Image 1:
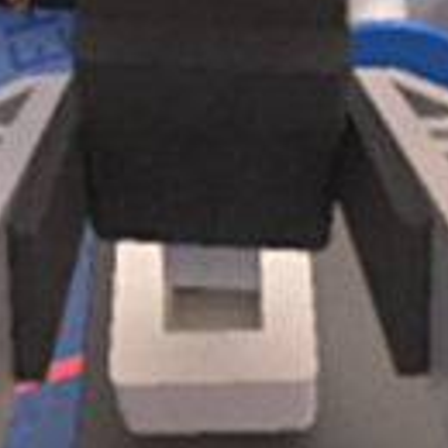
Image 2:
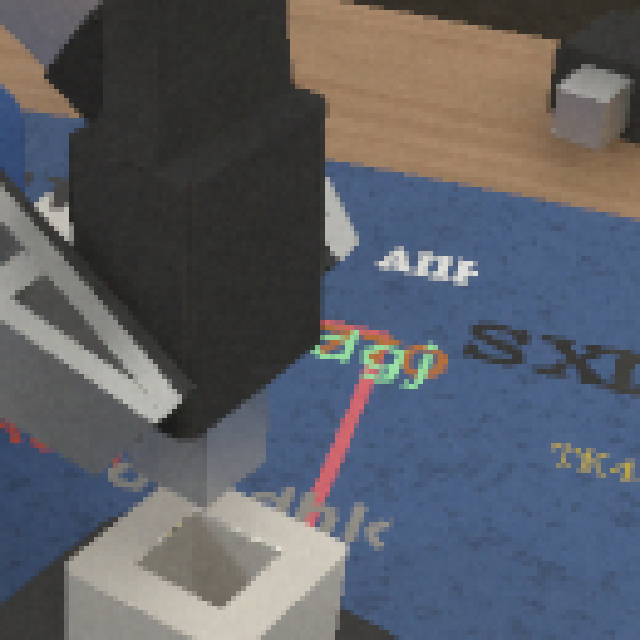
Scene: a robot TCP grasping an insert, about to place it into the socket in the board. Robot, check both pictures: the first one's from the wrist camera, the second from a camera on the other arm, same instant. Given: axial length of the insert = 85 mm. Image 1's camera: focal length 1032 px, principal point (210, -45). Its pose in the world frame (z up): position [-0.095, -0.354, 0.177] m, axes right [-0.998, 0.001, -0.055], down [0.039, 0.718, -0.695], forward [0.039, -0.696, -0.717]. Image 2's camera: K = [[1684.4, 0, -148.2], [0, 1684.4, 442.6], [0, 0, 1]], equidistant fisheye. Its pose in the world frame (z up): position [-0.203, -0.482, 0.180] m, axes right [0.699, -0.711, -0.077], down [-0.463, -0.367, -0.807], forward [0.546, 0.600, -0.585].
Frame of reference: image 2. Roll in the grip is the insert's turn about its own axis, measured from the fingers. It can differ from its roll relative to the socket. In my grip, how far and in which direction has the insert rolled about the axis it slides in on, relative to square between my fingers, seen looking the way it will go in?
4.4° clockwise
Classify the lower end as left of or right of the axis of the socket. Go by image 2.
Left
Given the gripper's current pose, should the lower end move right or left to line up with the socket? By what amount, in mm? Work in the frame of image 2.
Right, 2 mm
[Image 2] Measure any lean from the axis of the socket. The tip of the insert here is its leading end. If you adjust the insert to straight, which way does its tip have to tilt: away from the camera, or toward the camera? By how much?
Toward the camera, 2.6 degrees
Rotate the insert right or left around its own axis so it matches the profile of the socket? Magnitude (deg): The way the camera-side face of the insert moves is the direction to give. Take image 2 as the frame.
Right, 3.5°
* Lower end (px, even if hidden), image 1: (214, 245)
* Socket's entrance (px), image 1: (212, 283)
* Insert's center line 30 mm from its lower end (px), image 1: (214, 68)
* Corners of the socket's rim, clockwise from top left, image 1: (165, 240), (259, 237), (263, 330), (162, 332)
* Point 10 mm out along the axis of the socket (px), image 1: (207, 240)
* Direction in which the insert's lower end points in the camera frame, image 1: [0.00, 0.70, 0.72]
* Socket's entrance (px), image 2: (208, 557)
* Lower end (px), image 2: (197, 467)
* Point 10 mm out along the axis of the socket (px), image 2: (213, 481)
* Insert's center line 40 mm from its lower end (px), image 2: (199, 109)
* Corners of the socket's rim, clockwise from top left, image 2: (134, 563), (195, 510), (281, 551), (221, 607)
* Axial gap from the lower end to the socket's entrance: 12 mm
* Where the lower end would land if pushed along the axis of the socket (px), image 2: (192, 555)
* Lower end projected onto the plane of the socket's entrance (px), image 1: (219, 295)
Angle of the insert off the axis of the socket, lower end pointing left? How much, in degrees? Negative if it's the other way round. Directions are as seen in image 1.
3.0
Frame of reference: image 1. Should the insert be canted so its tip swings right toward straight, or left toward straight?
Right
